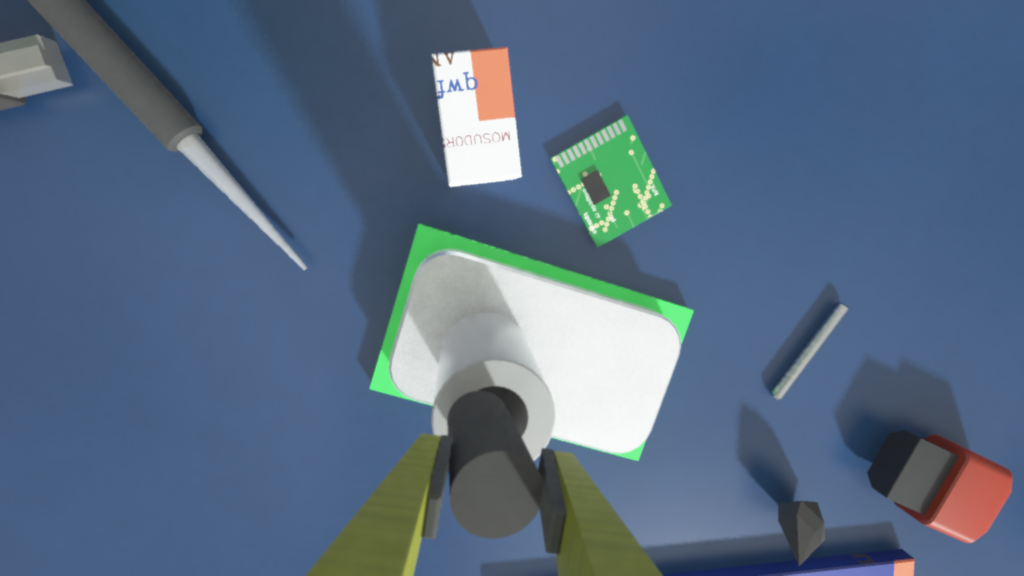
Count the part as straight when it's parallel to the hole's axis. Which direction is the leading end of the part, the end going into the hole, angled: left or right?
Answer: left
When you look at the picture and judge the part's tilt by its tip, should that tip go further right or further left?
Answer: The tip should go further right.
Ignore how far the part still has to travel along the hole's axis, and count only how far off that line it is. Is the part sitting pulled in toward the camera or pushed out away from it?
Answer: Pulled in toward the camera, 1.0 mm.
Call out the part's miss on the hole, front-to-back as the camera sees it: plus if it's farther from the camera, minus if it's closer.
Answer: -1.0 mm
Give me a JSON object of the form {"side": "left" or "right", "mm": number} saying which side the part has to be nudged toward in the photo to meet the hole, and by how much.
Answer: {"side": "right", "mm": 3.4}
